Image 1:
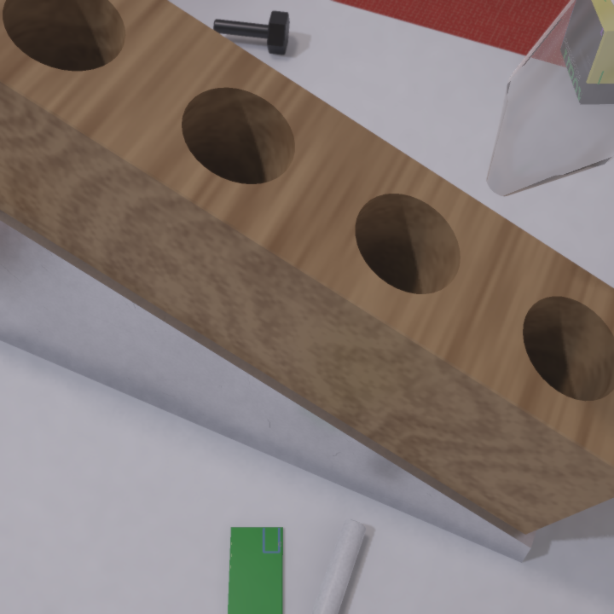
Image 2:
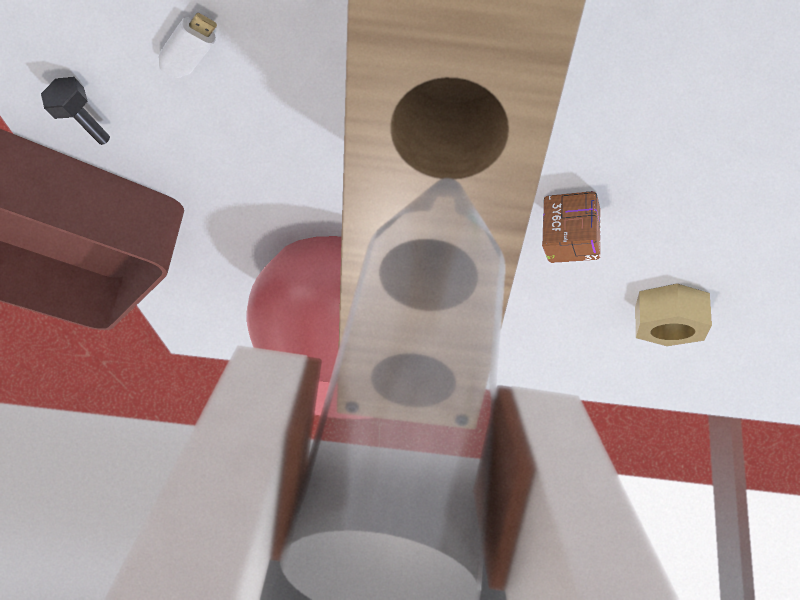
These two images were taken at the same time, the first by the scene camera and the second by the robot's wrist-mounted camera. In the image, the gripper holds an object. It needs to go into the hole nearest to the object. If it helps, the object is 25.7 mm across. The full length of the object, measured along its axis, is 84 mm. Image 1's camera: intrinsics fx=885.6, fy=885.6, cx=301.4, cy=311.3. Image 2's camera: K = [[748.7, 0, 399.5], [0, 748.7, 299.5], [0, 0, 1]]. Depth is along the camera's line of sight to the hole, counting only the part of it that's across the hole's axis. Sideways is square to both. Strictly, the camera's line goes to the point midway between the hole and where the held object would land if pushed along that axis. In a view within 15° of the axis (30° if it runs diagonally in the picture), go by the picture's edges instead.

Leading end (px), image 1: (499, 184)
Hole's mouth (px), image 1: (408, 242)
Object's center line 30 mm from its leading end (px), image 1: (585, 90)
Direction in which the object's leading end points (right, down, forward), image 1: [-0.37, 0.48, 0.80]
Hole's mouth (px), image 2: (449, 131)
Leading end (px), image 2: (448, 191)
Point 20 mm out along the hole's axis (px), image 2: (445, 180)
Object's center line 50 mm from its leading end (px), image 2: (414, 378)
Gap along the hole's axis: 32.5 mm
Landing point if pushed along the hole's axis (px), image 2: (454, 107)
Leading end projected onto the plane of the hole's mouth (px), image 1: (430, 257)

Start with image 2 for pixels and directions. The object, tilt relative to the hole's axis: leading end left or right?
Right

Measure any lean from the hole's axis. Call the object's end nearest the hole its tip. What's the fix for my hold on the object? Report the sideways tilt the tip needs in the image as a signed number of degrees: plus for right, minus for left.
-4°

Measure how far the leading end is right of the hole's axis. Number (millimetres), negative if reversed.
+0.8

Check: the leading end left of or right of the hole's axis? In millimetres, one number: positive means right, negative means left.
+0.8

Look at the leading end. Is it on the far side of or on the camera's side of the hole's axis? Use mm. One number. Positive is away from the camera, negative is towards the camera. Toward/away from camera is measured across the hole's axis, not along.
-6.5
